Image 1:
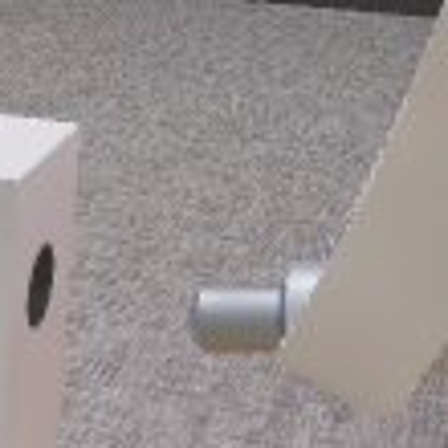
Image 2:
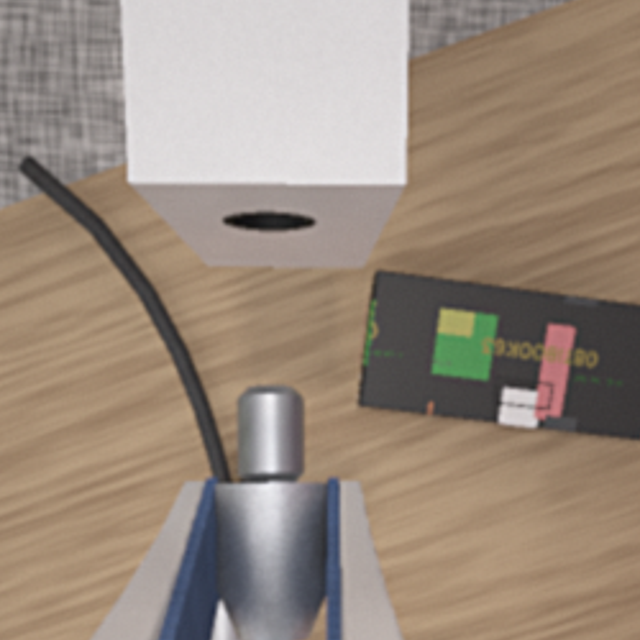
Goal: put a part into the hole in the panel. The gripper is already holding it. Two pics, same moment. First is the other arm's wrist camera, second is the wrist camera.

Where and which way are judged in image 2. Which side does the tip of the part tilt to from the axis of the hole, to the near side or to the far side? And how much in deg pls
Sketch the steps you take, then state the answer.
If it were straight, the part would be seen about 91° from end-on
It's seen about 82° from end-on
Its rear end leans 91 - 82 = 9° to the near side, so its tip points to the far side
=> 9° to the far side

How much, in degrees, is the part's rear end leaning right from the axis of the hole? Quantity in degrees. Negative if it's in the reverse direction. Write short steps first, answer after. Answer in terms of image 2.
Tip at [270, 388]
30 mm back along its center line: [273, 592]
If it were straight, that would be at [272, 585]
The difference has a component of 0.3 px right
At about 6.67 px/mm, that's 0.3 / 6.67 = 0.0 mm
Its rear end leans asin(0.0 / 30) = 0° that way
=> 0

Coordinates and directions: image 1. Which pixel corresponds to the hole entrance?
[40, 285]

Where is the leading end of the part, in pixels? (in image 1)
[194, 317]

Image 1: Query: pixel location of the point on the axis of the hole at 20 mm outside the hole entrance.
[173, 307]

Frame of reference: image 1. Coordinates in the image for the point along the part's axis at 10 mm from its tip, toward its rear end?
[265, 318]

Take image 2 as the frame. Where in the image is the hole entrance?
[269, 222]

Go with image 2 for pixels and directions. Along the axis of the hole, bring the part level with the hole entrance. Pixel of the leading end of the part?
[268, 223]

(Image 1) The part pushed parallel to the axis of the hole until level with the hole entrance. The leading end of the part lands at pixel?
[39, 291]

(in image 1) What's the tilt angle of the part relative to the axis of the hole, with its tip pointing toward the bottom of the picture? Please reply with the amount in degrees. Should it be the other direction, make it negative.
+9

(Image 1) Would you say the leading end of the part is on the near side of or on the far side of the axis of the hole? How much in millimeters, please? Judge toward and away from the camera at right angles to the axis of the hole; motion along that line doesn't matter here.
0.1 mm to the far side
